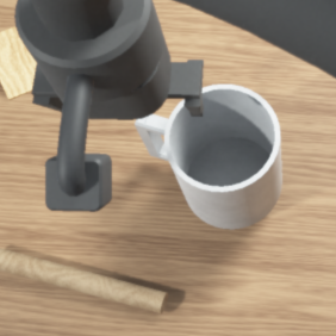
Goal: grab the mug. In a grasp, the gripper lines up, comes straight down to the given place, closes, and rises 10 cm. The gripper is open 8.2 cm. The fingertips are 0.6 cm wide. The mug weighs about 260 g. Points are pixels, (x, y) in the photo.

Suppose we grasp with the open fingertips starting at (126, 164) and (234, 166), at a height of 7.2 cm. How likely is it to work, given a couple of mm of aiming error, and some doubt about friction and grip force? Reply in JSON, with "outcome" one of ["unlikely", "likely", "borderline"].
{"outcome": "likely"}
